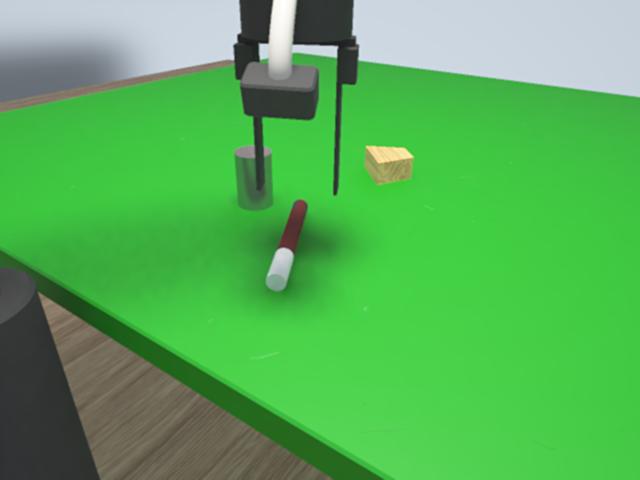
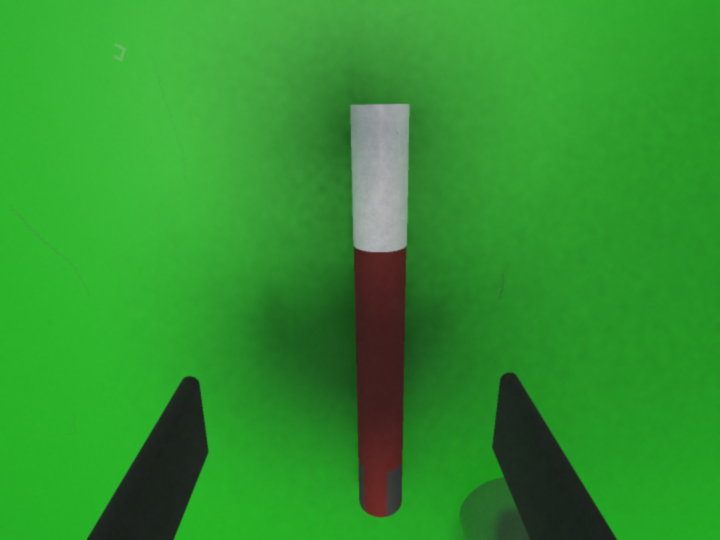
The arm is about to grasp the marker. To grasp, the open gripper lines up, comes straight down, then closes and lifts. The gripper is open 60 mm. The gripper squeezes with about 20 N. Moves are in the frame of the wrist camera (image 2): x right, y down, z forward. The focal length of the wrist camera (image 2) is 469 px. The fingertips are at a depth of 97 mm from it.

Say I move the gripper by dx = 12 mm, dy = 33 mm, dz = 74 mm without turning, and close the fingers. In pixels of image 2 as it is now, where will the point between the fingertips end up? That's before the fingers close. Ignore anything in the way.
(388, 441)

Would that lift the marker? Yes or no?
Yes
